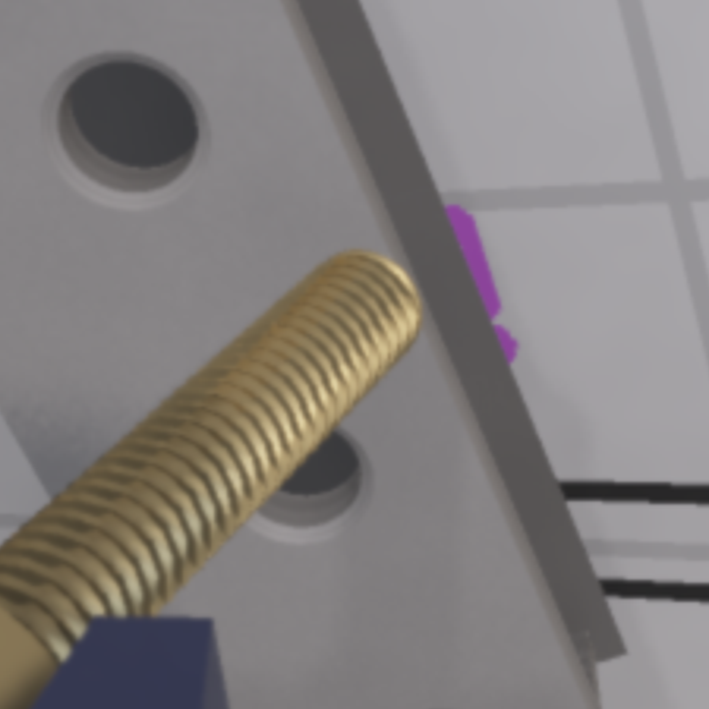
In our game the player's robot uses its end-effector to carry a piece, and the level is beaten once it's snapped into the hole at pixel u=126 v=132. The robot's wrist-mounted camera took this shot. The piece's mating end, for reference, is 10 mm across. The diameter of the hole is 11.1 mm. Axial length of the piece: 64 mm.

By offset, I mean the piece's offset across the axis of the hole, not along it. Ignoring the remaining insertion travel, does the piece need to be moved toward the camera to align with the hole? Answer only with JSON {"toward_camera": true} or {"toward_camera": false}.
{"toward_camera": true}

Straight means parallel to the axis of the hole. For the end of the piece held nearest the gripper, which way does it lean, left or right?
left

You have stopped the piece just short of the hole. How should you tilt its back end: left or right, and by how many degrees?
Right, 21.2°

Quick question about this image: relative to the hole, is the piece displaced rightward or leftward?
It's displaced rightward.

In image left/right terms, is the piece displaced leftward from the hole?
No
